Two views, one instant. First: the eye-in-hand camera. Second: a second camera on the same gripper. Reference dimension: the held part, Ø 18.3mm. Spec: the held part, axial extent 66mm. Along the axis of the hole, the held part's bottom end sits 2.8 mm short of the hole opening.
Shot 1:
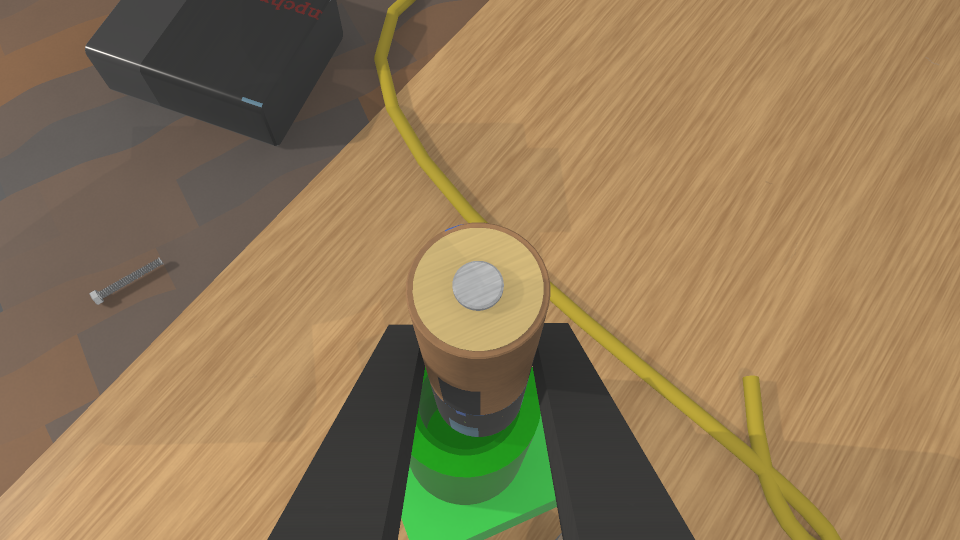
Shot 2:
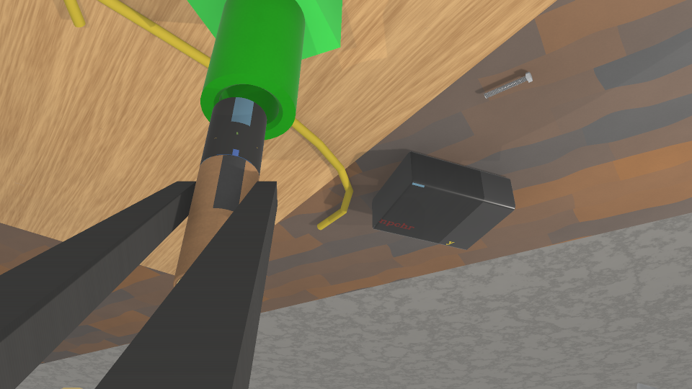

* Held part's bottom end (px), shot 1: x=479, y=392
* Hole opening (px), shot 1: x=466, y=399
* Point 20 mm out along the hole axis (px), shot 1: x=466, y=373
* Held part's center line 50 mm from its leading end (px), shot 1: x=478, y=322
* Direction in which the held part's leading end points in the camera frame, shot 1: [0.00, 0.36, 0.93]
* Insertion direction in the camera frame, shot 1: [-0.02, 0.41, 0.91]
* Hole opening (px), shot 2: x=248, y=109
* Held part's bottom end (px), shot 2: x=239, y=116
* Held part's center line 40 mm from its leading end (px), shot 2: x=222, y=212
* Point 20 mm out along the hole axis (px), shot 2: x=240, y=155
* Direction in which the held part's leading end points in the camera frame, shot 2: [0.00, -0.79, 0.62]
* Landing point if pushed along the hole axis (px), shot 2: x=240, y=110
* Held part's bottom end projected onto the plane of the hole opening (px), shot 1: x=478, y=396

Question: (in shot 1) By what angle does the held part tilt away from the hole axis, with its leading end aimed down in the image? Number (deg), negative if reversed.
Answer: -3

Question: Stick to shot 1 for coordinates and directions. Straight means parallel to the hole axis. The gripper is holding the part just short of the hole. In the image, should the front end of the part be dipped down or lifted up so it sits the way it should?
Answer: down

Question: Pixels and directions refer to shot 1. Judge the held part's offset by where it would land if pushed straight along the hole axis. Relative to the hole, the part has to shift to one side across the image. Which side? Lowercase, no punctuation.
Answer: left

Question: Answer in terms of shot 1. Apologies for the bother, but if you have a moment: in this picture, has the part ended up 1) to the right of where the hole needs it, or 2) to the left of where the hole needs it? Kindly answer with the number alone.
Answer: 1

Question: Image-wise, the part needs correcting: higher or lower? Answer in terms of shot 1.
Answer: Lower

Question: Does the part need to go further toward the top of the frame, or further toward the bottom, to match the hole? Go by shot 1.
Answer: Further toward the bottom

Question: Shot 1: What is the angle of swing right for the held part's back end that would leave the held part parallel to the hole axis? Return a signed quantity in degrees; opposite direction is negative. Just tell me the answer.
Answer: 1

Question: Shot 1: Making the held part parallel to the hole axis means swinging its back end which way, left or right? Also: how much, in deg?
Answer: Right, 1 degree
